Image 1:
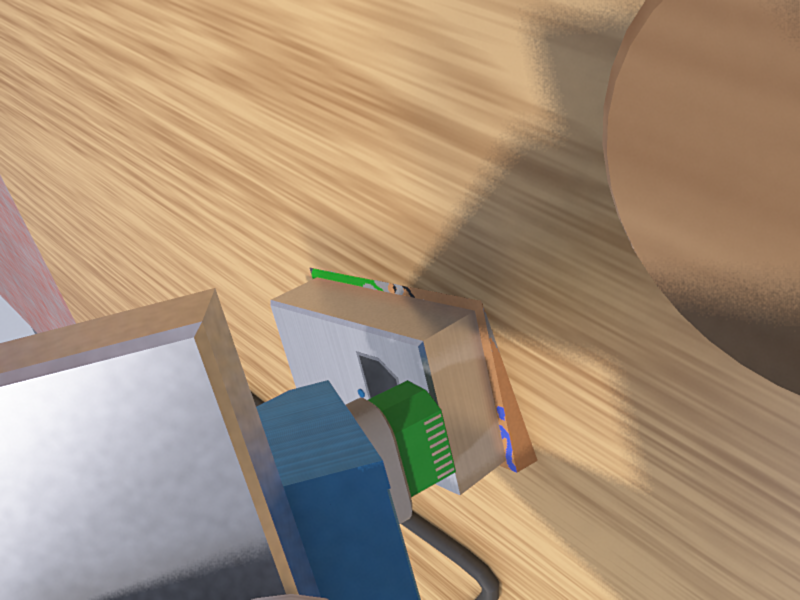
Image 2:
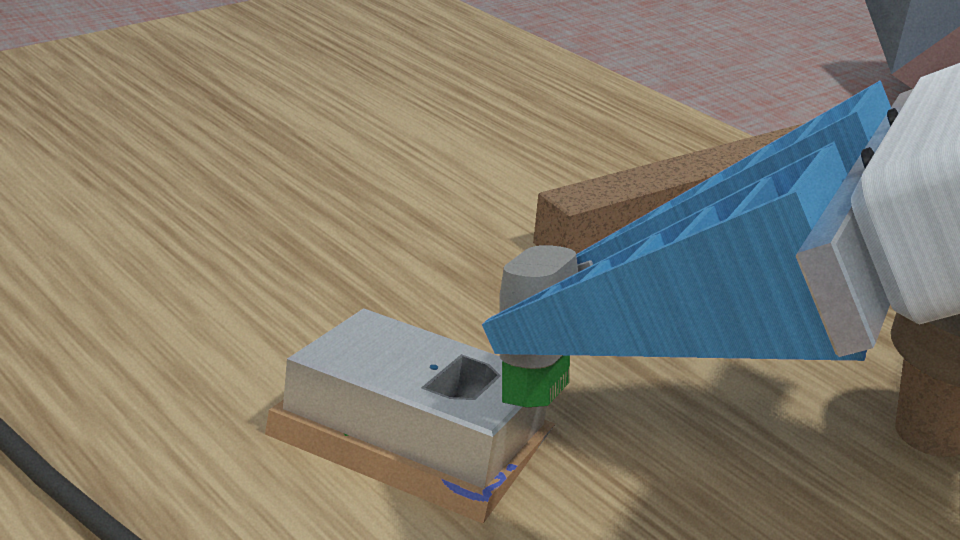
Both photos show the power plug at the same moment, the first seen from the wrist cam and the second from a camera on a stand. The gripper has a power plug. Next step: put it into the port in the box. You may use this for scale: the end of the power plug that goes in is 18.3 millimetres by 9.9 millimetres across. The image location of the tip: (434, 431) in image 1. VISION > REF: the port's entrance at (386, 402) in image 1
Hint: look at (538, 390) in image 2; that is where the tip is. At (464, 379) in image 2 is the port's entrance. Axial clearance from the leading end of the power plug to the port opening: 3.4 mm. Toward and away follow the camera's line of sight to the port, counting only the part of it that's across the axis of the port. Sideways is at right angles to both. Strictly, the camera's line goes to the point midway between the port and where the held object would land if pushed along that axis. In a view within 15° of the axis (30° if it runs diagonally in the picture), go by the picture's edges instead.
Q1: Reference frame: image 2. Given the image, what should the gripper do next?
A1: Tilt the power plug's rear end 8 deg right and 4 deg to the near side, pivoting on its tip. Shift the power plug 17.0 mm left and 5.7 mm to the far side. Then guide it straight in.
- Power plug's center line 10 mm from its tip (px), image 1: (387, 456)
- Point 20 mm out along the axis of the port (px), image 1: (306, 452)
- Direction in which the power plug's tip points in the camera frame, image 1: [0.83, -0.36, 0.42]
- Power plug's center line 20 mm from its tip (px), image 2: (539, 308)
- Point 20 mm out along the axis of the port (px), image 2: (476, 301)
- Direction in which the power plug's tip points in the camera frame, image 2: [0.00, 0.94, 0.34]
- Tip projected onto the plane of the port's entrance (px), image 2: (536, 403)
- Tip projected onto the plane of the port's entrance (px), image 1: (447, 422)
